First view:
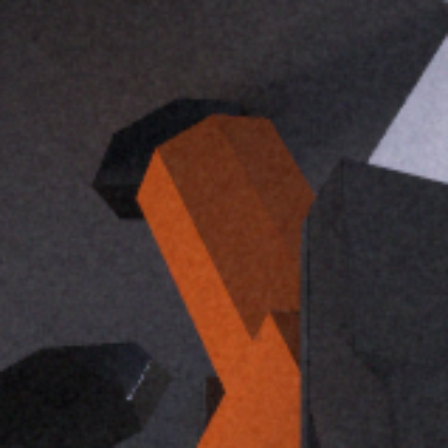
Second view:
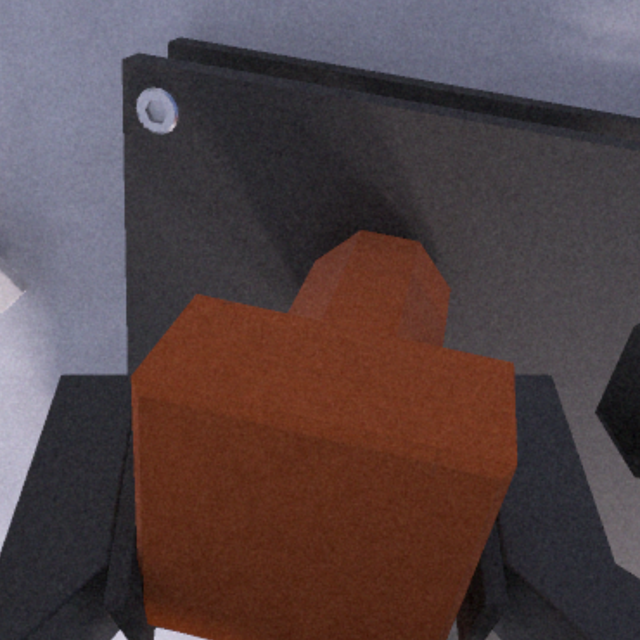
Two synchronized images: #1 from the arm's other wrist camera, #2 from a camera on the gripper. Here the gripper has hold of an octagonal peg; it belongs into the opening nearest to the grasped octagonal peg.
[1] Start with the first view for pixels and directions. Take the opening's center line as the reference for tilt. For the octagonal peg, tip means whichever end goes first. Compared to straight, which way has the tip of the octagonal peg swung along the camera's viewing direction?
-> Away from the camera
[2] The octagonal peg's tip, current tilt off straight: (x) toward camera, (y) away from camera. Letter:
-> y
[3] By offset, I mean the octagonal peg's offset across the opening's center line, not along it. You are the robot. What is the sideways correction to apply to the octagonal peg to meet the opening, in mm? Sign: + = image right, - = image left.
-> -3.6 mm
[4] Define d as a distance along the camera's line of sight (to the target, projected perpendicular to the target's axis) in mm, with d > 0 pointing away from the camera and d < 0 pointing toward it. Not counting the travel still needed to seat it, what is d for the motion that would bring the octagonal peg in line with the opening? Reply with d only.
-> -3.9
